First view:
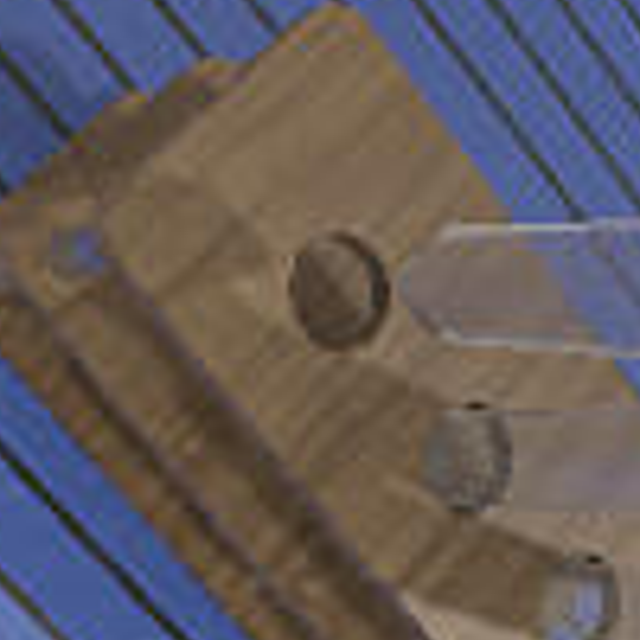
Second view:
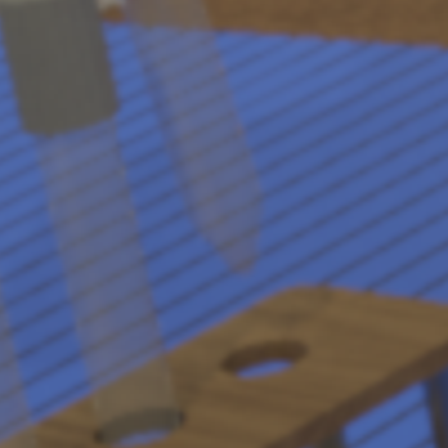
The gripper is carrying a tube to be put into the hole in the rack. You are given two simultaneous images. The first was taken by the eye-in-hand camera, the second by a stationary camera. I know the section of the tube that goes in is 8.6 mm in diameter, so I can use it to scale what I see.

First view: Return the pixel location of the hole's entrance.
(340, 292)
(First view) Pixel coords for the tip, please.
(406, 283)
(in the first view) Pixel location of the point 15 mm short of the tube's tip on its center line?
(512, 286)
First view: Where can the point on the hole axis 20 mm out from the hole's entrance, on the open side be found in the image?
(483, 272)
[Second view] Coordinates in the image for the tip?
(245, 272)
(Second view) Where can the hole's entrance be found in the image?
(264, 357)
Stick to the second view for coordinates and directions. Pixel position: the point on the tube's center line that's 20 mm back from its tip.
(194, 107)
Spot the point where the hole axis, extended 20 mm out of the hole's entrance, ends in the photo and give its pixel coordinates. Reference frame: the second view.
(229, 193)
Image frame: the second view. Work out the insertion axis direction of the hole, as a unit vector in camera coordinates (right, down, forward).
[0.16, 0.95, 0.28]
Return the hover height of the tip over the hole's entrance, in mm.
10.3
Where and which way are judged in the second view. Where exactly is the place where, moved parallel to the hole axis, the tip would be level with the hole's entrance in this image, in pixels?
(263, 356)
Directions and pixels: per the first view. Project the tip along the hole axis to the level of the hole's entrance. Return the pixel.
(338, 293)
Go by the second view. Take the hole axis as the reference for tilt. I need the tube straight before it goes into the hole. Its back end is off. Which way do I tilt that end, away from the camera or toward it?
Toward the camera.
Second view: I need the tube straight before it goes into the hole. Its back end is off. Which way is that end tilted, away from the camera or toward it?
Away from the camera.
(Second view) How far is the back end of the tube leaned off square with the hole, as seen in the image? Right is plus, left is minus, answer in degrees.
-5°
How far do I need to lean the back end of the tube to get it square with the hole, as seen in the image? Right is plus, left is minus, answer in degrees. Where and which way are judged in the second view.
5°
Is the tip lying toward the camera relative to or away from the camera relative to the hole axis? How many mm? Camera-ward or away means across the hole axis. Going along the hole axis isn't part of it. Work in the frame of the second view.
0.2 mm away
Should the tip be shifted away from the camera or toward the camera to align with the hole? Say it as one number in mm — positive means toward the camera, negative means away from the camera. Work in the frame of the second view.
0.2
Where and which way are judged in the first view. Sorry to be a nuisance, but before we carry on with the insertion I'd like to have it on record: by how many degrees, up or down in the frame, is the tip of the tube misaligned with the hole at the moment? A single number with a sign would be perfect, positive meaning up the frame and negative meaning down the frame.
+5°
